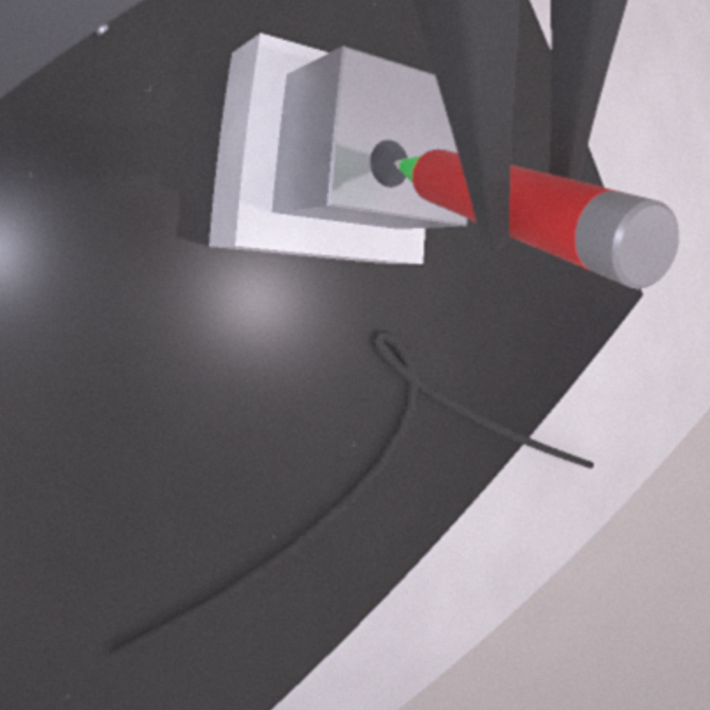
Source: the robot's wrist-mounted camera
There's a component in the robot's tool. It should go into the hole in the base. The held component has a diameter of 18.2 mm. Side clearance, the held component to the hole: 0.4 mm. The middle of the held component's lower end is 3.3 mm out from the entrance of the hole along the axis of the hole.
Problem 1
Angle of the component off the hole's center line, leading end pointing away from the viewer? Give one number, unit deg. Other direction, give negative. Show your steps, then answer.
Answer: Leading end at [396, 163]
50 mm back along its center line: [451, 180]
If it were straight, that would be at [486, 146]
The difference has a component of 34.0 px toward the viewer
At about 2.26 px/mm, that's 34.0 / 2.26 = 15.0 mm
Its rear end leans asin(15.0 / 50) = 17° that way, so its leading end points away from the viewer
Final answer: +17
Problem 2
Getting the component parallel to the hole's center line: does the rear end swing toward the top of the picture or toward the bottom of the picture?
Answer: Up
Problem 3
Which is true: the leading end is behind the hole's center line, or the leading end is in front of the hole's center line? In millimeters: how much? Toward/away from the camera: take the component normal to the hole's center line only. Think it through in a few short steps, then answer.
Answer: Leading end at [396, 163], hole at [389, 163]
Gap along the axis ≈ 3.3 mm
Pushed straight in, it lands at [391, 164]
Its miss has a component of 2.0 px away from the viewer
Scale that way ≈ 2.06 px/mm
Offset = 2.0 / 2.06 = 1.0 mm
Final answer: 1.0 mm behind
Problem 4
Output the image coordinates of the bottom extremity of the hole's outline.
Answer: [394, 187]
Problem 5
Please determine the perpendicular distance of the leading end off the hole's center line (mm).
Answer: 1.0
